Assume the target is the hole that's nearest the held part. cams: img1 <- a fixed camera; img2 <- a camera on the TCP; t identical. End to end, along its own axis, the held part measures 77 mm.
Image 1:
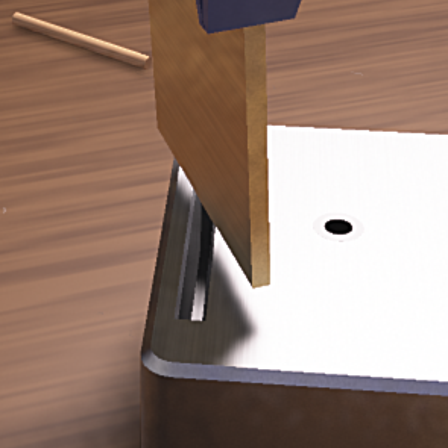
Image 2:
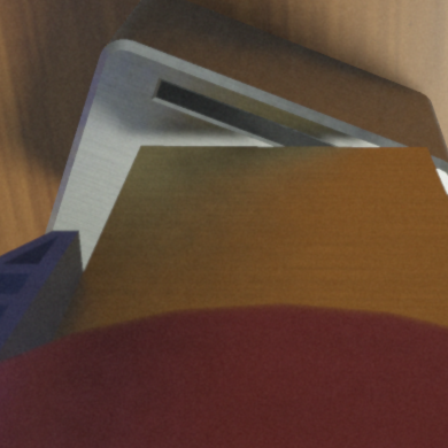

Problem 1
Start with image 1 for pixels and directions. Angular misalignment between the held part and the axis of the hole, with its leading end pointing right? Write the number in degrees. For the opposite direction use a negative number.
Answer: 4
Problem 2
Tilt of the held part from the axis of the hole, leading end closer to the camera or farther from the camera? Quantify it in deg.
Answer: closer, 1°
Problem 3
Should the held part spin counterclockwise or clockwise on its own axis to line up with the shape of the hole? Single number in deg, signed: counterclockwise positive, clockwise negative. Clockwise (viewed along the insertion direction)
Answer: -21
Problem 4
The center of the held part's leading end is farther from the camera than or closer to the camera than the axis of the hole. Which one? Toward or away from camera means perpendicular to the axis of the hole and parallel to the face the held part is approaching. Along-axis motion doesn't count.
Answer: closer
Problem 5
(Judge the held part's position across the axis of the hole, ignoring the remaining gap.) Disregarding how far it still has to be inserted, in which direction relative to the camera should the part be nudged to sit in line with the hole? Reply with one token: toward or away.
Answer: away
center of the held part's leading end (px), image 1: [208, 199]
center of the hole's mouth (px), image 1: [202, 218]
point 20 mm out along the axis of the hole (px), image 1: [204, 135]
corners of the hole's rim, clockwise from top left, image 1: [203, 137], [222, 138], [201, 318], [178, 316]
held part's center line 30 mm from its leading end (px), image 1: [202, 67]
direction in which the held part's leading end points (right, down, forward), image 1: [0.06, 0.86, 0.51]
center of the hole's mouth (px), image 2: [290, 140]
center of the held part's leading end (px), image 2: [283, 153]
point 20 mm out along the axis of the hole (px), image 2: [287, 180]
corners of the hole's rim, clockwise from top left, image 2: [160, 81], [422, 181], [414, 196], [154, 98]
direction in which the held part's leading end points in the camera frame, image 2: [0.02, -0.38, 0.93]
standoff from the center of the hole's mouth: 5.5 mm
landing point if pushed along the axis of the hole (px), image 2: [284, 143]
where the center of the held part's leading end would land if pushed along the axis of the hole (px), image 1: [208, 222]
